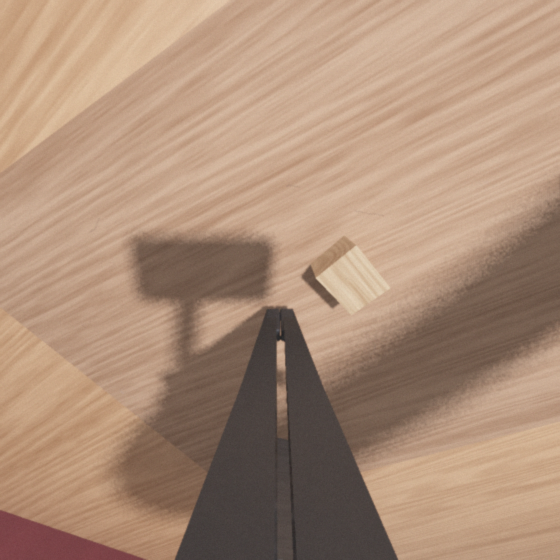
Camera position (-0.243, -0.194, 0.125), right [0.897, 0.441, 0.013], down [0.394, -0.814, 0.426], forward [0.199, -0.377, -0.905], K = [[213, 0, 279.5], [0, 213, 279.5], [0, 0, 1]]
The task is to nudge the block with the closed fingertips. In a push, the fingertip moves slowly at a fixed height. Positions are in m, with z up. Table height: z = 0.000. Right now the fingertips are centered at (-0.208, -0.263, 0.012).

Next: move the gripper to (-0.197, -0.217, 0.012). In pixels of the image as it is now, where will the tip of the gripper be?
(332, 259)

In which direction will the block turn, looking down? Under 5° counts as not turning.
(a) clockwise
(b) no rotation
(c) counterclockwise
a

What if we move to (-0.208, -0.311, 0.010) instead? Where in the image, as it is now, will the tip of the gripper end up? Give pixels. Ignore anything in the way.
(250, 362)

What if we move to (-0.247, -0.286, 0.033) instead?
(197, 341)

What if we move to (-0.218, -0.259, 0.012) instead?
(267, 302)
